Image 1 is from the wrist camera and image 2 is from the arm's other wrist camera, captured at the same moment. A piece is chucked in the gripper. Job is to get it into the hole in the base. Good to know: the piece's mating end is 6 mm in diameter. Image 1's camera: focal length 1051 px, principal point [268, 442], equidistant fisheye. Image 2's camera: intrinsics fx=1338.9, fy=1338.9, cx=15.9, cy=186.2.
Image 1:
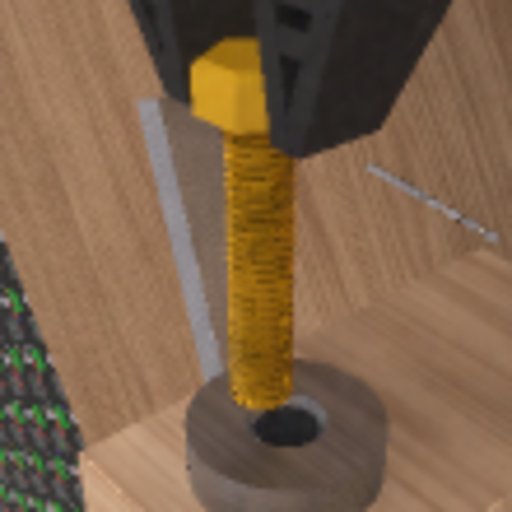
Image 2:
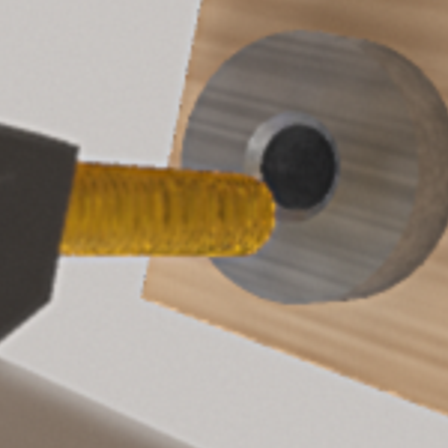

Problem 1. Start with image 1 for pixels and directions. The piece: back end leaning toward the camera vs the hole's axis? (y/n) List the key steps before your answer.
If it were straight, the piece would be seen about 51° from end-on
It's seen about 53° from end-on
Its back end leans 53 - 51 = 2° away from the camera, so its tip points toward the camera
Answer: No
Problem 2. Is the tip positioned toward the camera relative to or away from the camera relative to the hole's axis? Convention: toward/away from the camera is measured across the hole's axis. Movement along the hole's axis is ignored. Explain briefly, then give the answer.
Image 1: tip at [261, 392], hole at [286, 419]
Image 2: tip at [242, 214], hole at [290, 167]
Let g be the gap along the axis, d the offset away from image 1's camera, and s the offset to the right in image 1
s ≈ -2.4 mm
In image 1 it looks 2.5 mm out along the axis: 0.76 g + 0.65 d + 0.01 s = 2.5
In image 2 it looks 3.5 mm across the axis (down is positive): -0.79 d - 0.61 s = 3.5
Solving: g = 5.5 mm, d = -2.6 mm
Answer: Toward
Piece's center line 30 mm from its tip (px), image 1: [260, 87]
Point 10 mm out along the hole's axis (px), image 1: [287, 337]
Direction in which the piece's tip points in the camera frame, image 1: [0.00, 0.77, 0.64]
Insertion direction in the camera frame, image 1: [0.00, 0.75, 0.66]
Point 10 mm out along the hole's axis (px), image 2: [211, 164]
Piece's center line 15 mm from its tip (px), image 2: [104, 209]
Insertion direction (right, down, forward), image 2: [0.69, 0.01, 0.72]
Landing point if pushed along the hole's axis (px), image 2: [284, 214]
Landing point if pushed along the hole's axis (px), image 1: [261, 436]
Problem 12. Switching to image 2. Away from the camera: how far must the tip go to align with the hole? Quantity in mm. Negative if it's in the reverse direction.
-0.5
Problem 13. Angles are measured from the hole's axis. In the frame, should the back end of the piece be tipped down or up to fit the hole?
down
